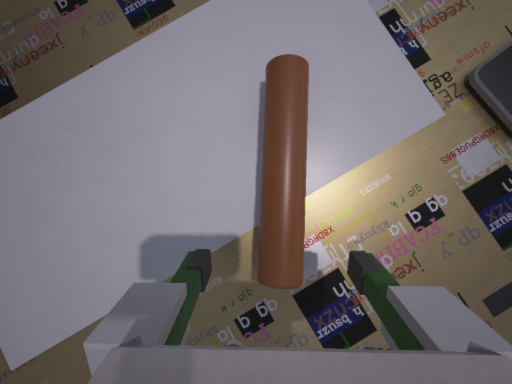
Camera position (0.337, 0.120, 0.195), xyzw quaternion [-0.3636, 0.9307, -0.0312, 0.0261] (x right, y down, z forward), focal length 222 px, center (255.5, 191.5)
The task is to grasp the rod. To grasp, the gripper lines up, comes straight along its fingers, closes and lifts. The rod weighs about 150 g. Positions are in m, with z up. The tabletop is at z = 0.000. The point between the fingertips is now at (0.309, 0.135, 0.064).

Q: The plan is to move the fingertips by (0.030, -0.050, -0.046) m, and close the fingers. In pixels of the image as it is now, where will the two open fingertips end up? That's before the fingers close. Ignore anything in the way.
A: (240, 174) and (338, 175)

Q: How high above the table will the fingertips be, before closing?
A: 0.018 m

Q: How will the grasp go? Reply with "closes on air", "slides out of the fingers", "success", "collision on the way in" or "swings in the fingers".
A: success
